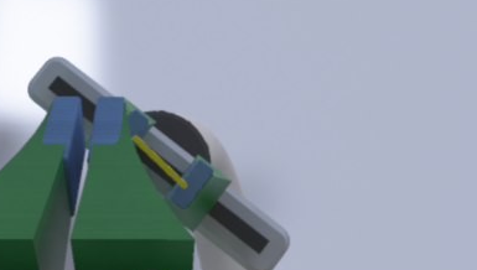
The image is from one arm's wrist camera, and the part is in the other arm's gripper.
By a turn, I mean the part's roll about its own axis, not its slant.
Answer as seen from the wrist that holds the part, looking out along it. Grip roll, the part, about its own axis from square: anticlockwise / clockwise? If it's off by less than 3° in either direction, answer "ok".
Anticlockwise
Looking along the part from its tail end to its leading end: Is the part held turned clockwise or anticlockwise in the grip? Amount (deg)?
Anticlockwise, 6°
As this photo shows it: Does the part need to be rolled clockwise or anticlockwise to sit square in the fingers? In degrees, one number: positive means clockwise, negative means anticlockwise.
-6
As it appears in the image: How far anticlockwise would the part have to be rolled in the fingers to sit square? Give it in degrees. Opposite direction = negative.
6
